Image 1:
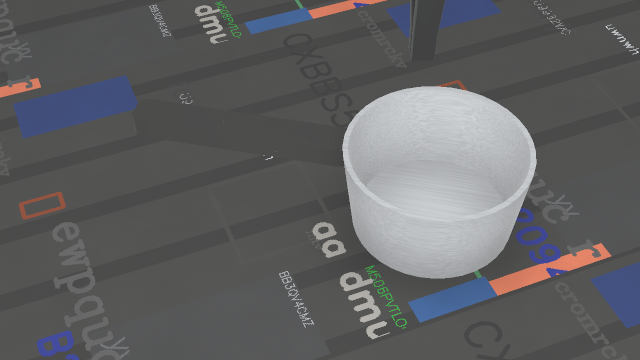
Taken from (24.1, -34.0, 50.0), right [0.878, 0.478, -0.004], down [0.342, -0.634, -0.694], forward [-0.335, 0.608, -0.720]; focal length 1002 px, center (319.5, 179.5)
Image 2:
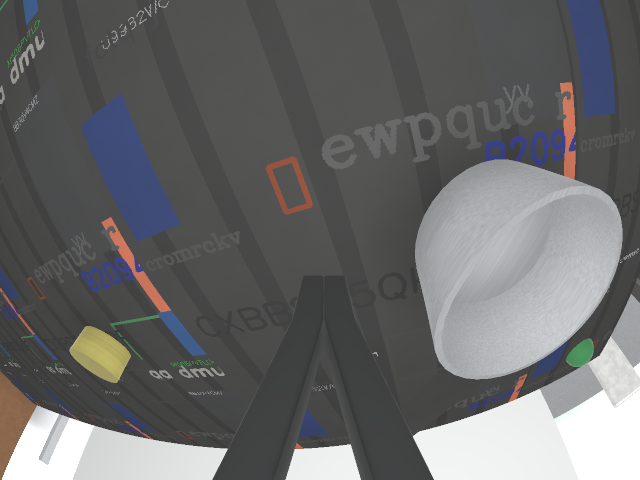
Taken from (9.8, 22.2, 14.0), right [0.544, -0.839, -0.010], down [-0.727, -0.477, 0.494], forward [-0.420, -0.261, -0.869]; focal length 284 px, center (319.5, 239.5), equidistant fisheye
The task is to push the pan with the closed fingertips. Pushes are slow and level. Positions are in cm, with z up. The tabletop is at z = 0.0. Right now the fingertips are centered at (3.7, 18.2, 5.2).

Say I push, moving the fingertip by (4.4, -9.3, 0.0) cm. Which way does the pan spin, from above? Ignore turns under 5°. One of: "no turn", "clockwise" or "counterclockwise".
no turn
